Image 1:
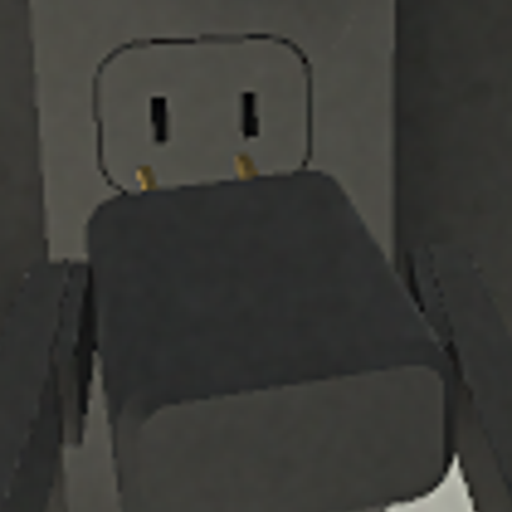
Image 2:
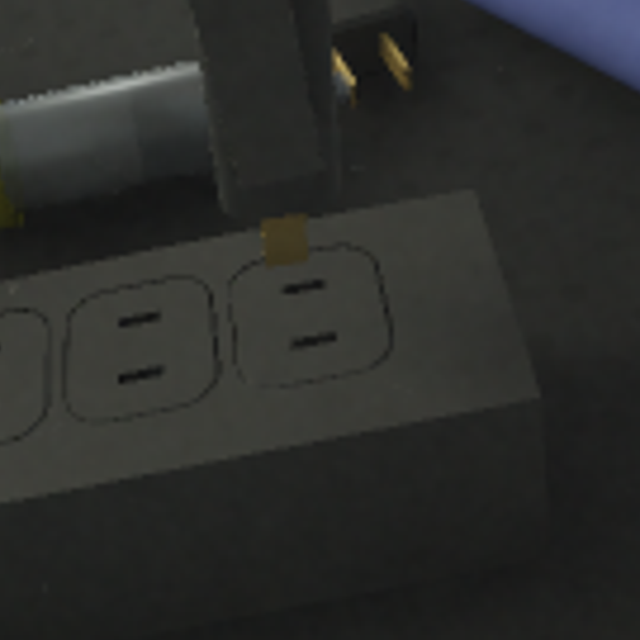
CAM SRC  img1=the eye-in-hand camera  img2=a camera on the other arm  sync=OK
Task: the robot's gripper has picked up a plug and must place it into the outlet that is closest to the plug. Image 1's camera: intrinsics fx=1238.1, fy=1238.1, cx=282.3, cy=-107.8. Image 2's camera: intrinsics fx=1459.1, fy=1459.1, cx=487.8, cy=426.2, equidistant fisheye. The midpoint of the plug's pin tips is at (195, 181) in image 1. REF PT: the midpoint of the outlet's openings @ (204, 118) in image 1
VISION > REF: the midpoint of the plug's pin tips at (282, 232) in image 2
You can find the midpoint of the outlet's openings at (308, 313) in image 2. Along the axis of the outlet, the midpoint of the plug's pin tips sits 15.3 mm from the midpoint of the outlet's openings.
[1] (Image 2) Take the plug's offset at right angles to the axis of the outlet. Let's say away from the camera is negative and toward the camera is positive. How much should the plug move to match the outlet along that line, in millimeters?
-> +2 mm
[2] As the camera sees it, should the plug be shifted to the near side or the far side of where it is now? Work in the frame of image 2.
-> the near side
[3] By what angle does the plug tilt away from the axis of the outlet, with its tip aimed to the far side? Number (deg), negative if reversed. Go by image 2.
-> 7
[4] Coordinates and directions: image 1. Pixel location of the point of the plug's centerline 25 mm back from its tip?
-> (230, 276)
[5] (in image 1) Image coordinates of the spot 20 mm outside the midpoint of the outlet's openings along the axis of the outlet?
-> (211, 188)
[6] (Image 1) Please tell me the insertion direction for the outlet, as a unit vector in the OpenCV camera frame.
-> [-0.10, -0.27, 0.96]
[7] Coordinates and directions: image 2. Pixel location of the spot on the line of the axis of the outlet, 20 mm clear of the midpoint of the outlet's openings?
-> (288, 213)
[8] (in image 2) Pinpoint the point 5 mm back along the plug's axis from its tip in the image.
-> (279, 208)
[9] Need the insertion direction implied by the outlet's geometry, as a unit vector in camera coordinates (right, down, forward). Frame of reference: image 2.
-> [0.06, 0.67, 0.74]
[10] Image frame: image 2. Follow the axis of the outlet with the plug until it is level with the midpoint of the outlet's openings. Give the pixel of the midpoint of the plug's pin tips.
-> (297, 306)
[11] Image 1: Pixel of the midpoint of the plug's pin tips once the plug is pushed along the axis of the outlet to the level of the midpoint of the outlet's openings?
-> (191, 128)
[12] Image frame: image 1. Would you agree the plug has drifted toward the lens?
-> No
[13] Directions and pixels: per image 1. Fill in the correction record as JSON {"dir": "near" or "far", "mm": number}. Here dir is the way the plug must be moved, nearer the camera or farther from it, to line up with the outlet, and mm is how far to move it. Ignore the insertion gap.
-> {"dir": "near", "mm": 1}
